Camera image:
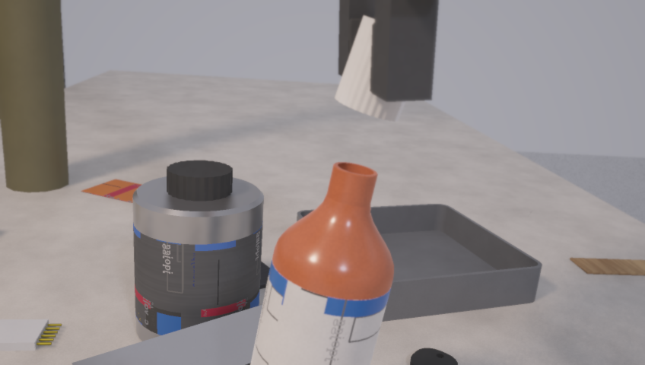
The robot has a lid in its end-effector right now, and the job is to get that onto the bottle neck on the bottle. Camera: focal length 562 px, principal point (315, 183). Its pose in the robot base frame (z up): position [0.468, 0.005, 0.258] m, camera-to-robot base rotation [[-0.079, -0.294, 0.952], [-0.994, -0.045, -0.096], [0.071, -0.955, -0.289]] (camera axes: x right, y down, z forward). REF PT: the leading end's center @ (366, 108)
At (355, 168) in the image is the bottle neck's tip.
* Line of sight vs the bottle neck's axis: 76°
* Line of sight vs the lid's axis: 82°
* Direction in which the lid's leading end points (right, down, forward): [-0.32, 0.90, 0.30]
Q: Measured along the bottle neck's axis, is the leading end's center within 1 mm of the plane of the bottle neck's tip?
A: No
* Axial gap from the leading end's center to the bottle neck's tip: 0.022 m
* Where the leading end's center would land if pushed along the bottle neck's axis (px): (349, 181)
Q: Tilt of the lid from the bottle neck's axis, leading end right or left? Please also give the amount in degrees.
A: 7° left
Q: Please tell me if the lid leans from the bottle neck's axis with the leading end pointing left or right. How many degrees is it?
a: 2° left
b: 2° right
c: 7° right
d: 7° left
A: d
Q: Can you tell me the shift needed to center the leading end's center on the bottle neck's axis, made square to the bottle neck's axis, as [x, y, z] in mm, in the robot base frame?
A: [17.2, -4.5, -0.6]
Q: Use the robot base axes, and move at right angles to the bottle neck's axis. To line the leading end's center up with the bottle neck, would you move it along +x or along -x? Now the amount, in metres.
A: 0.017 m +x
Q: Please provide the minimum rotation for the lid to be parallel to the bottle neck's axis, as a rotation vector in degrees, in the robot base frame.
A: [-7, 2, 0]
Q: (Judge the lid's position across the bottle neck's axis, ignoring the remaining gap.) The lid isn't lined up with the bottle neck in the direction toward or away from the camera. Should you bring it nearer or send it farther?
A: Farther
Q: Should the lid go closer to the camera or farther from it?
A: Farther
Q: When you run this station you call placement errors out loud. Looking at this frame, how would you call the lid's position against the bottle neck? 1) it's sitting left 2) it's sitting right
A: 1
